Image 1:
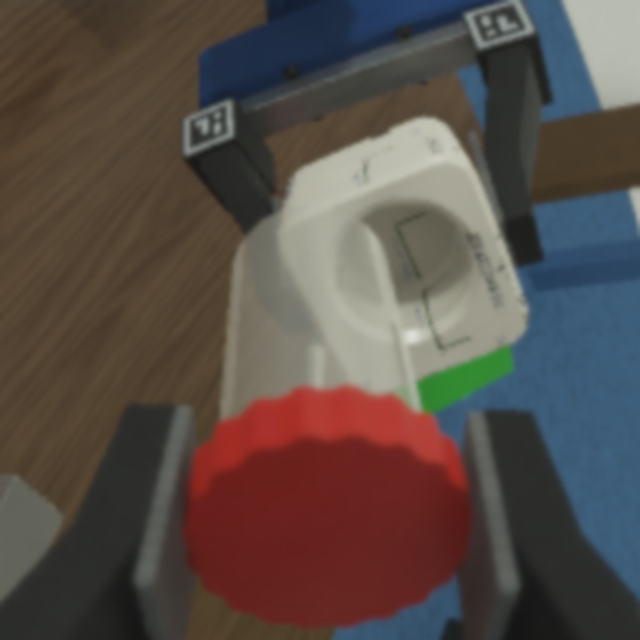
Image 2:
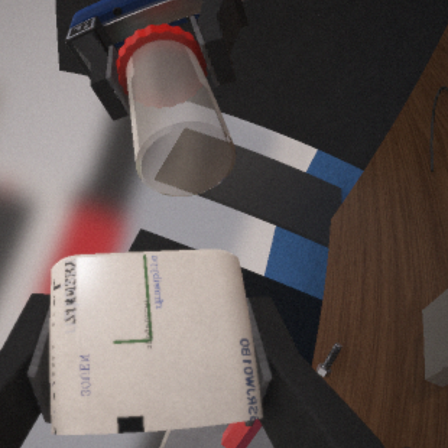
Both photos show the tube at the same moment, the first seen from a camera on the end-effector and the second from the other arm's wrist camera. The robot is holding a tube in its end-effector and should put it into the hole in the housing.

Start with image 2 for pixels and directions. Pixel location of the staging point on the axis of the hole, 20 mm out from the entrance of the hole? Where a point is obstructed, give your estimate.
(138, 222)

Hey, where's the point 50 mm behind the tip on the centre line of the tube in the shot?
(164, 78)

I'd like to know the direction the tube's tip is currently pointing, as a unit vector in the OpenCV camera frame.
[0.08, 0.85, -0.51]

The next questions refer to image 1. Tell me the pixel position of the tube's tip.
(309, 273)

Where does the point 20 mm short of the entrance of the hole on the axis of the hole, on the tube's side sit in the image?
(412, 312)

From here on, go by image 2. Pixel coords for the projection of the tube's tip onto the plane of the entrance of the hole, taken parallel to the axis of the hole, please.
(201, 252)

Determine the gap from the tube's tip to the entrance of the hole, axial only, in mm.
27 mm

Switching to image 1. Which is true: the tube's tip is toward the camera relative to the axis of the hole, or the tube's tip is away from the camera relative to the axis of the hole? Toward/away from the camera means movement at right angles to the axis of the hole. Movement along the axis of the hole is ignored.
Toward

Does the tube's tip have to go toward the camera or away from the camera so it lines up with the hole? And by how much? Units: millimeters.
Away, 13 mm

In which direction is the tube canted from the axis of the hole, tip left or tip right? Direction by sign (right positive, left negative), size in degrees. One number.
-3

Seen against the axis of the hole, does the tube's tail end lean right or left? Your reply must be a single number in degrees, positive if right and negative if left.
+3

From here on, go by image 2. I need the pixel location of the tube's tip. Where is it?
(187, 164)

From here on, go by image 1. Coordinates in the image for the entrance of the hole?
(404, 273)

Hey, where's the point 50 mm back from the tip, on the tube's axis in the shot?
(323, 464)

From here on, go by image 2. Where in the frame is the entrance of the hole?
(142, 284)

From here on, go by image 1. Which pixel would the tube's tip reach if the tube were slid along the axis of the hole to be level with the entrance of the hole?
(313, 224)

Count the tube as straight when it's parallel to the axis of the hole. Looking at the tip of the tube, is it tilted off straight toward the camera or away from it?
Toward

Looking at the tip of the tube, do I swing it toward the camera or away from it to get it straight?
Away

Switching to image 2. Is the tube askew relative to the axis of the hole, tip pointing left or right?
Right
